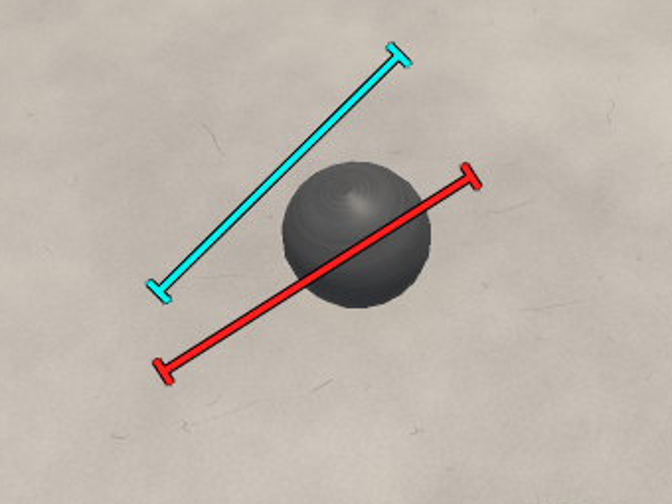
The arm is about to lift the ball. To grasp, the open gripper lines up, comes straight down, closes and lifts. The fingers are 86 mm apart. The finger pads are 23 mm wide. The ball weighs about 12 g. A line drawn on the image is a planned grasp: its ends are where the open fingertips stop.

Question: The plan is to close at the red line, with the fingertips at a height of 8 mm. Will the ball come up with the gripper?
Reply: Yes
